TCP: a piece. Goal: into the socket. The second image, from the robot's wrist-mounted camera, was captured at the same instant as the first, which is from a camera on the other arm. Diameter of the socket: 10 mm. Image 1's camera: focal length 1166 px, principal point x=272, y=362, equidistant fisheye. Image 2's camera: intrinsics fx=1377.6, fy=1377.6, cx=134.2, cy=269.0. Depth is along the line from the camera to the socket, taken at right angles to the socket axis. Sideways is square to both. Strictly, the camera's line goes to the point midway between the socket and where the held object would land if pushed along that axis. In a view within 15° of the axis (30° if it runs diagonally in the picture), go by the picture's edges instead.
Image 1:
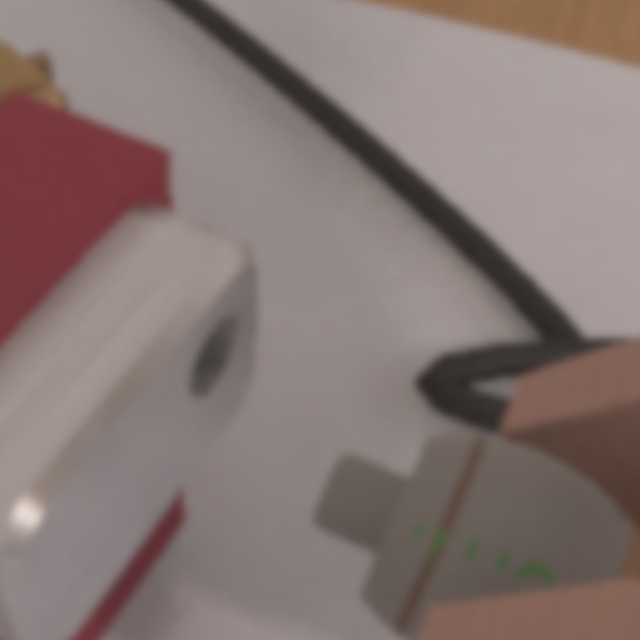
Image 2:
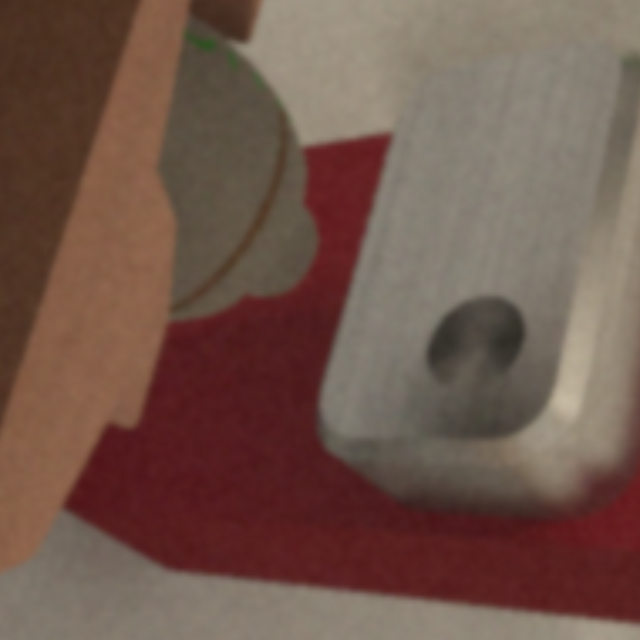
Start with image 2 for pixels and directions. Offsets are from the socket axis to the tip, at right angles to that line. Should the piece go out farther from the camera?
No
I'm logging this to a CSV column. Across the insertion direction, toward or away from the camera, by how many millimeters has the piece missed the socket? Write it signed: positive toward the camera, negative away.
-10
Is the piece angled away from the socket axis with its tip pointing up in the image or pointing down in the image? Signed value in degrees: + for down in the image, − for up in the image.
-7
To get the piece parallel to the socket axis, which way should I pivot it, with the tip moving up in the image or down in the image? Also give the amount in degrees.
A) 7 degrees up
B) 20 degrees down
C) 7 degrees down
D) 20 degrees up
C
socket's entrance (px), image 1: x=213, y=357
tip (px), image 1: x=327, y=487
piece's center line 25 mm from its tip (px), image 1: x=536, y=576
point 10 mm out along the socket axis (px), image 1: x=296, y=395
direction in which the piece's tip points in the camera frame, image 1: [-0.91, -0.38, 0.17]
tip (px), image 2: x=283, y=254
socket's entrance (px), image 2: x=474, y=343
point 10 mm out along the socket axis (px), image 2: x=417, y=289
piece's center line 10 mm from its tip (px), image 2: x=206, y=207
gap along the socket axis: 15 mm
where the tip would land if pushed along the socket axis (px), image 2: x=374, y=333
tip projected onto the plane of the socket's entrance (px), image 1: x=207, y=429
